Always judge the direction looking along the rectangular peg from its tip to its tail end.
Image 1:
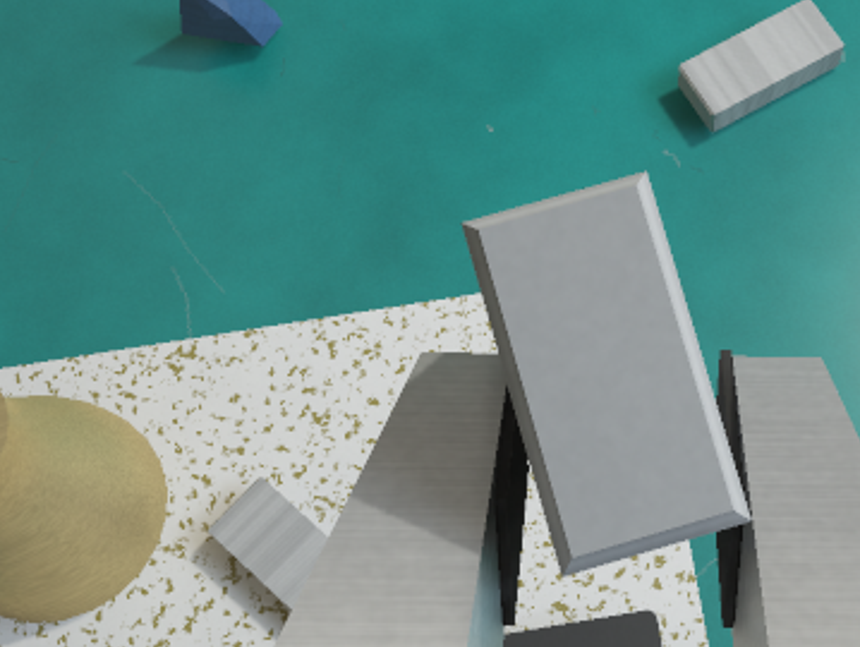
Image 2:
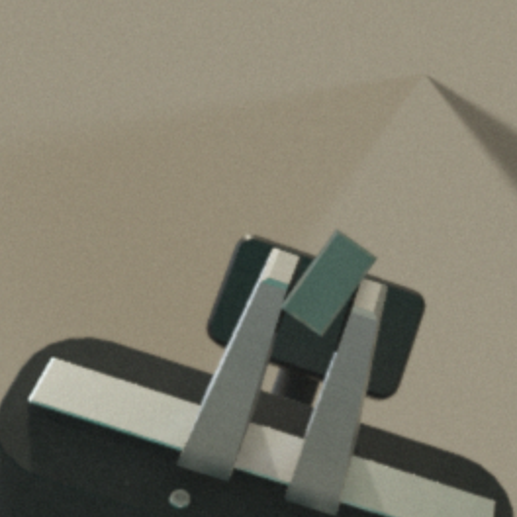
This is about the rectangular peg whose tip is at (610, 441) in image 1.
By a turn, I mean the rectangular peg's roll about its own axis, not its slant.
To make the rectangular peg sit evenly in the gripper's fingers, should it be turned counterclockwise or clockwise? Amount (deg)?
17° counterclockwise
